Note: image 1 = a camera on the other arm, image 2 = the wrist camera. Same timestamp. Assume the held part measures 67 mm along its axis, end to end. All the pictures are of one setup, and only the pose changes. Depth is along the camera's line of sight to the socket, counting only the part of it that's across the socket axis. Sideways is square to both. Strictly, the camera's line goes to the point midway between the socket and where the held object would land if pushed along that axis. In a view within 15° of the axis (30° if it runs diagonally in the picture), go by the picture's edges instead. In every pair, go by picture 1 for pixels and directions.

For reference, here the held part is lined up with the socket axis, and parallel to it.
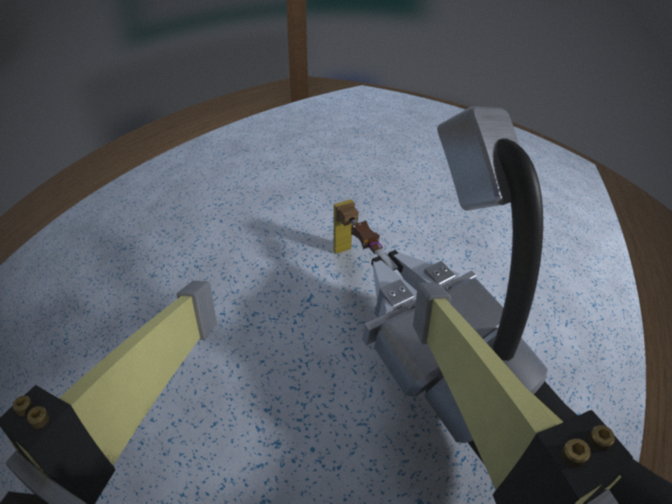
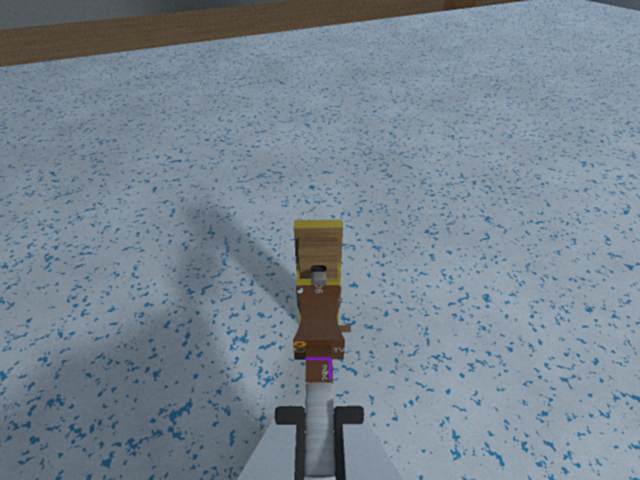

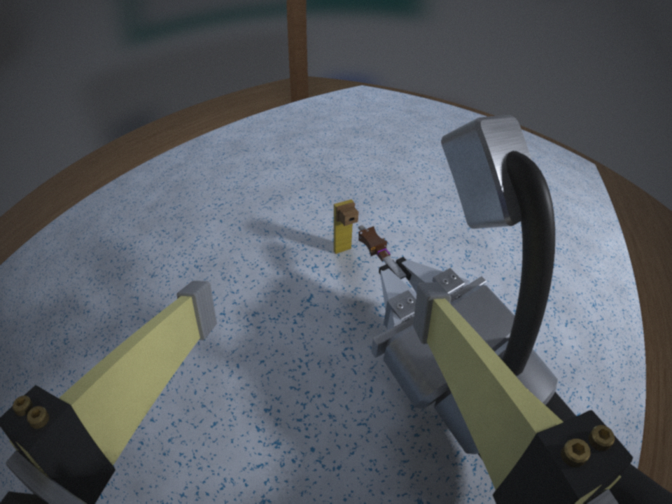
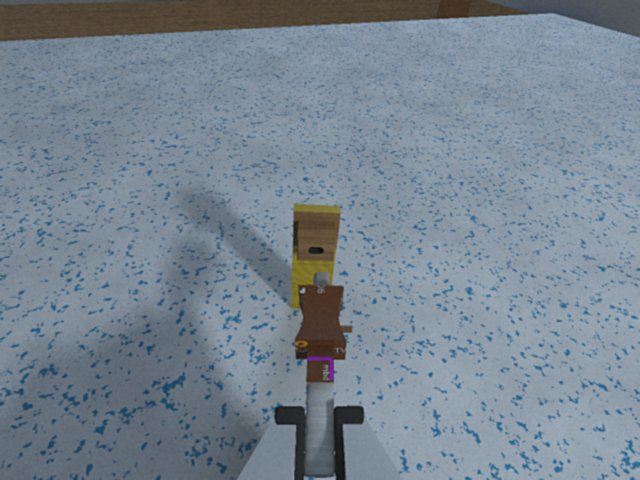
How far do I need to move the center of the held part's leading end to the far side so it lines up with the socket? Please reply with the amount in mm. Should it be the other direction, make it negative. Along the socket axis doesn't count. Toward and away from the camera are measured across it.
-1
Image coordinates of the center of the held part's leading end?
(360, 226)

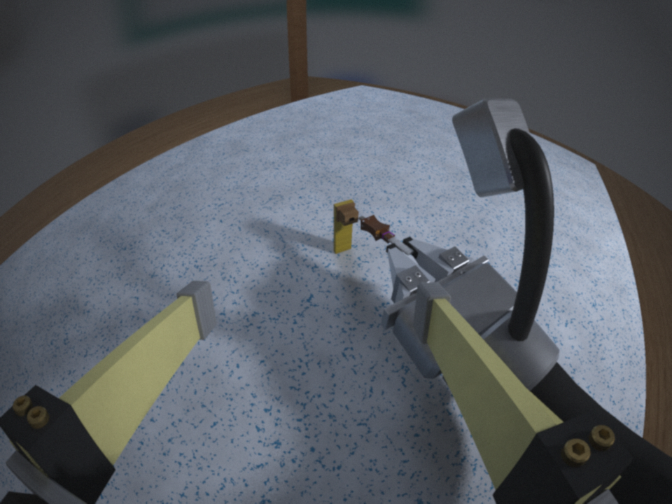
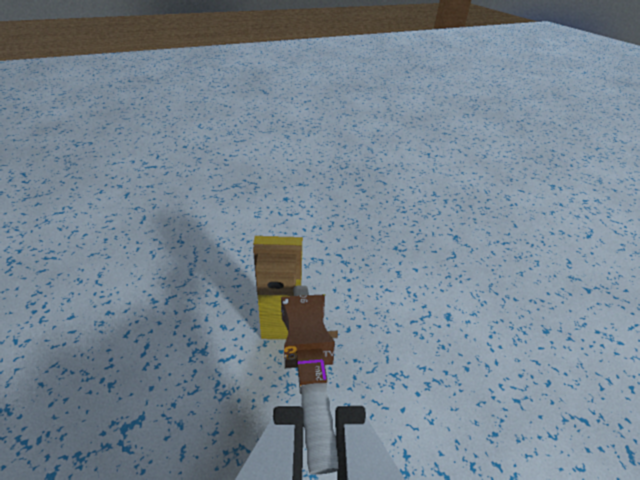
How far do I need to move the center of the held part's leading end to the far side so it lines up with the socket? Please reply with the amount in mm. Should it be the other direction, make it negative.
-6
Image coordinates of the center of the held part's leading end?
(360, 217)

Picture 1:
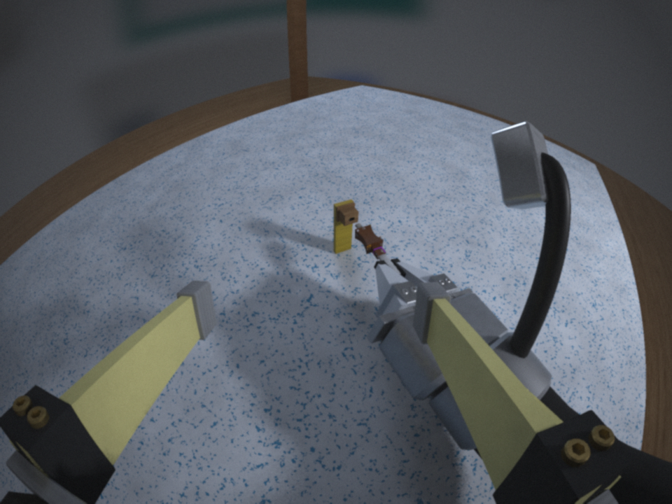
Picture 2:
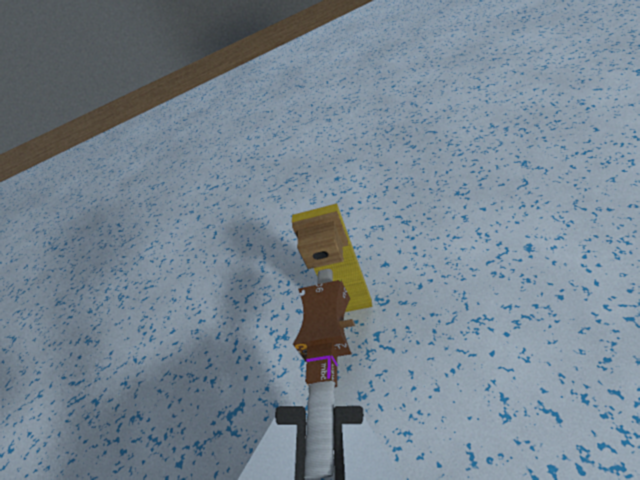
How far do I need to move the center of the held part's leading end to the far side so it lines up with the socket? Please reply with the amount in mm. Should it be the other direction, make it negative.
-2
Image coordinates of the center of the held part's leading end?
(357, 224)
